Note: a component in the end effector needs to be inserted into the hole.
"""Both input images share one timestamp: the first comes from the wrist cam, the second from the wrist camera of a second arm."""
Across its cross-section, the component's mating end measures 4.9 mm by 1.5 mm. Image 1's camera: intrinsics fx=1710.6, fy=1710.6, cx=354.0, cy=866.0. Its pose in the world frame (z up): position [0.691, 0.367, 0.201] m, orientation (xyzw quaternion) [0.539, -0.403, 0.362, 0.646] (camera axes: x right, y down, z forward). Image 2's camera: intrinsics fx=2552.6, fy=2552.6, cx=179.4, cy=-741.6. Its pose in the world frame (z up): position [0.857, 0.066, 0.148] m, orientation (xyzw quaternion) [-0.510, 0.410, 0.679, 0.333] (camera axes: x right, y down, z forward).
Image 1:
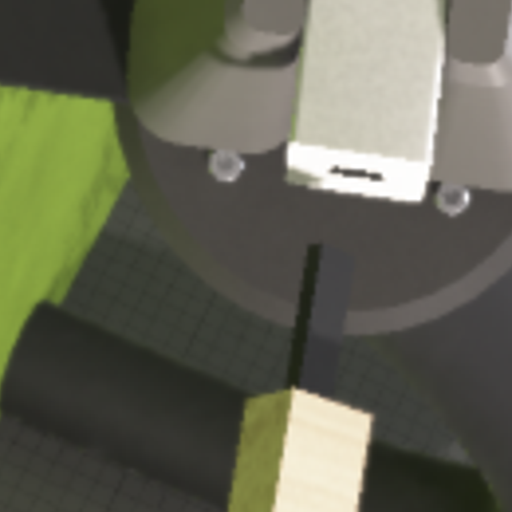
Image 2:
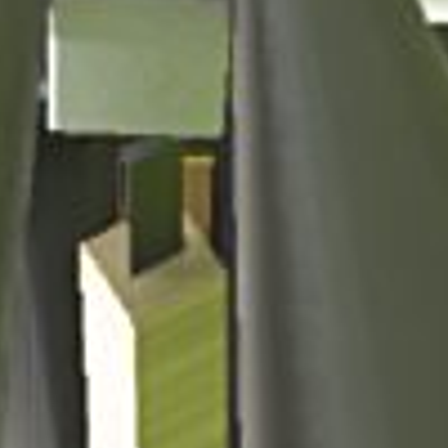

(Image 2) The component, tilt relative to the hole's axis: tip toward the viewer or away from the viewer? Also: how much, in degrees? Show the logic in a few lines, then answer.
Tip at [150, 143]
30 mm back along its center line: [156, 374]
If it were straight, that would be at [139, 373]
The difference has a component of 0.7 px toward the viewer
At about 11.45 px/mm, that's 0.7 / 11.45 = 0.1 mm
Its tail end leans asin(0.1 / 30) = 0° that way
Answer: 0 degrees

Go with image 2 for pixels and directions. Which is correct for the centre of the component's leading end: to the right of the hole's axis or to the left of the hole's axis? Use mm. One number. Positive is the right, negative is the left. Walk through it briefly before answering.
Tip at [150, 143], hole at [137, 82]
Gap along the axis ≈ 7.2 mm
Pushed straight in, it lands at [153, 82]
Its miss has a component of 15.4 px to the right
Scale that way ≈ 13.72 px/mm
Offset = 15.4 / 13.72 = 1.1 mm
Answer: +1.1

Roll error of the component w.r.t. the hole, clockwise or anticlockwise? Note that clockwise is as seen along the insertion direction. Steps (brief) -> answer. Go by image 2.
Across its tip, its midline runs from [122, 157] to [177, 130]
Matched to the hole, that would run from [118, 143] to [181, 144]
So it's rolled about 32° clockwise
Answer: clockwise

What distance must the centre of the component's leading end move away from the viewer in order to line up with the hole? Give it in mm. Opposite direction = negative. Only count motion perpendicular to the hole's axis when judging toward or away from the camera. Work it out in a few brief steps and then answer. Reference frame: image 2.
Image 2: tip at [150, 143], hole at [137, 82]
Image 1: tip at [334, 251], hole at [356, 173]
Let g be the gap along the axis, d the offset away from image 2's camera, and s the offset to the right in image 2
s ≈ 1.1 mm
In image 2 it looks 4.3 mm out along the axis: 0.61 g - 0.8 d = 4.3
In image 1 it looks 6.7 mm out along the axis: 0.93 g - 0.37 d - 0.01 s = 6.7
Solving: g = 7.3 mm, d = 0.2 mm
Answer: -0.2

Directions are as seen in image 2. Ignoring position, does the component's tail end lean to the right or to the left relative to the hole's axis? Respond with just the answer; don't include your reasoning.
right

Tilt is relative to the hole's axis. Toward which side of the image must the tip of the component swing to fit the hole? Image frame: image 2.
Right
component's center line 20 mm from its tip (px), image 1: [298, 471]
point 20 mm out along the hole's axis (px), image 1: [330, 394]
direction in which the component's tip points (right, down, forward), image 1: [0.16, -0.99, 0.00]
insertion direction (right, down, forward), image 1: [0.12, -0.99, 0.00]
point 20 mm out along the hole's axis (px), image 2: [130, 246]
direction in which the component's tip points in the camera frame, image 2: [-0.01, -0.82, -0.57]
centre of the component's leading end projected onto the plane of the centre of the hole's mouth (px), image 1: [344, 171]

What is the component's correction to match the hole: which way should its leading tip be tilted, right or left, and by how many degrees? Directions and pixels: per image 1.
Left, 3 degrees

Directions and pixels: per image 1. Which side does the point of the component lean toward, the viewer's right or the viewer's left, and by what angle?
The viewer's right, 3°
